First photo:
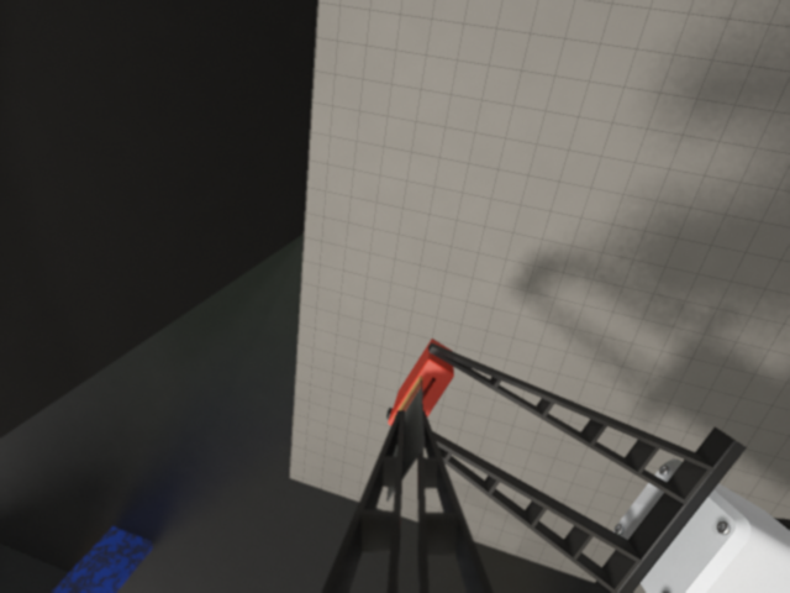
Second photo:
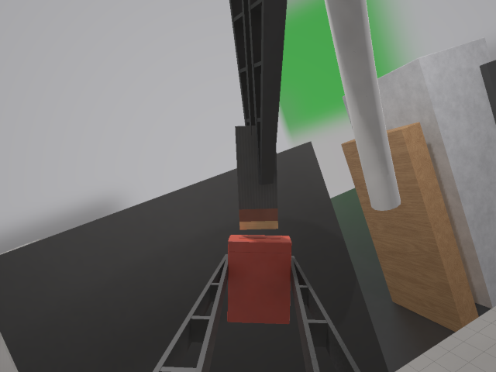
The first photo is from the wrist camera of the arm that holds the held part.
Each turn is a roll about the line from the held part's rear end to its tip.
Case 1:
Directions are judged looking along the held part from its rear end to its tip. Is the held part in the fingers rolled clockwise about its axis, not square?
yes

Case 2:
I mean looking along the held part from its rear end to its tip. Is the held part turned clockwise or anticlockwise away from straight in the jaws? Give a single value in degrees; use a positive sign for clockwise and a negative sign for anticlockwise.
30

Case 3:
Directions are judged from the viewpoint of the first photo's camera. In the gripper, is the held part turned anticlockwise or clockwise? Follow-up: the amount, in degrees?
clockwise, 30°
